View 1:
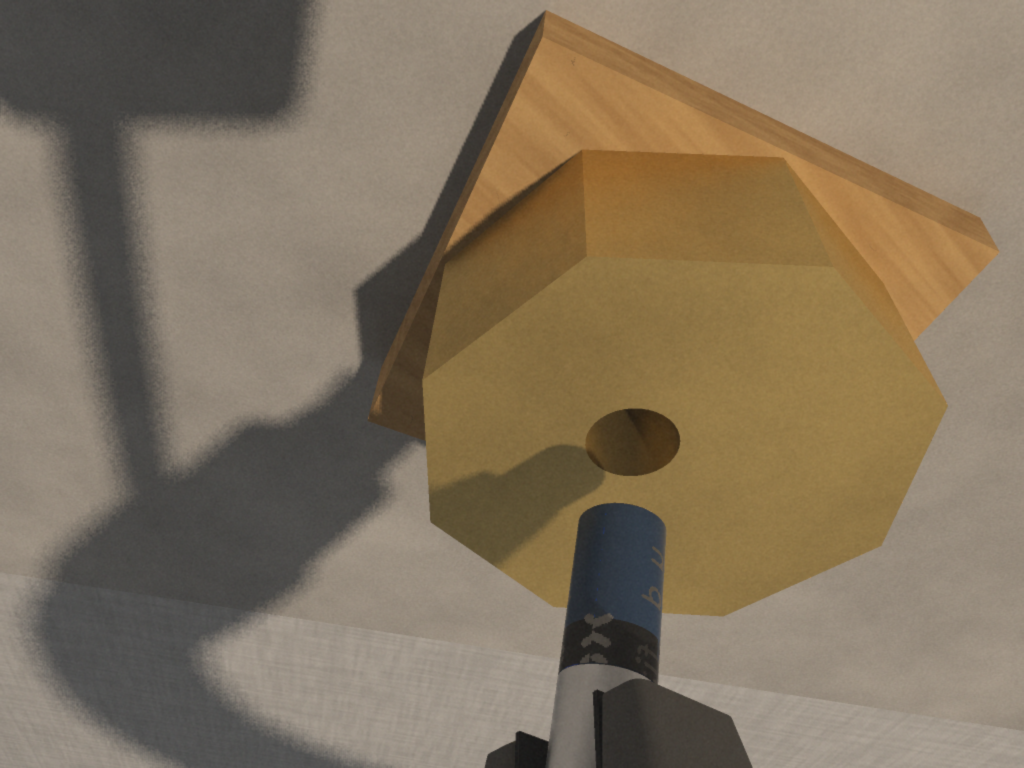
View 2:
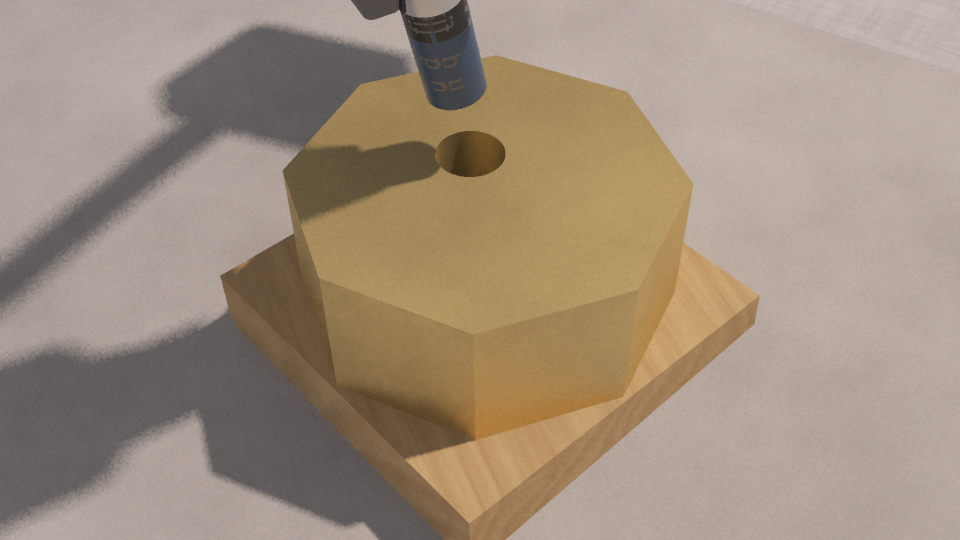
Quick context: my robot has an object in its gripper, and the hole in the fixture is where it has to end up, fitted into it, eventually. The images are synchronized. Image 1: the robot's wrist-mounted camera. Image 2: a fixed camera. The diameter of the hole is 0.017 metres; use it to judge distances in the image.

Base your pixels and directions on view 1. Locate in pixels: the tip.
(622, 525)
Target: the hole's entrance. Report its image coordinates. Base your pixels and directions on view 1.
(632, 443)
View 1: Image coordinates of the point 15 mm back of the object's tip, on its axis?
(614, 609)
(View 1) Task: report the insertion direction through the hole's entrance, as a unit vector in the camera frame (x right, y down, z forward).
[0.05, -0.64, 0.77]
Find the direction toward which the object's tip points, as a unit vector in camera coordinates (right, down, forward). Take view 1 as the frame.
[0.17, -0.74, 0.65]
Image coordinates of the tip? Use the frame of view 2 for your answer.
(456, 89)
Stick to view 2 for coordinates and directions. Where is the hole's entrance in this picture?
(470, 153)
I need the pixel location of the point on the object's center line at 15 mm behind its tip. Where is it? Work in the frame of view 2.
(442, 38)
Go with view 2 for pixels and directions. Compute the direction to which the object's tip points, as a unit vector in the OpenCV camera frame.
[0.18, 0.61, 0.77]
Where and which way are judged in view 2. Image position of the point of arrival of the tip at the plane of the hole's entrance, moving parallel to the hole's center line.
(458, 152)
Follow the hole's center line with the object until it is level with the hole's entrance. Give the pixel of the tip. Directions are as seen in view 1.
(616, 445)
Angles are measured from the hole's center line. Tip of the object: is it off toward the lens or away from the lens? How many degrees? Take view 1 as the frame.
Toward the lens, 8°
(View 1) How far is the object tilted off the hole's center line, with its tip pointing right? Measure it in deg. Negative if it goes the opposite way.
8
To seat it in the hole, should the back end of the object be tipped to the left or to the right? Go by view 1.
right
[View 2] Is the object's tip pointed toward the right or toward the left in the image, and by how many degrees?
Toward the right, 10°
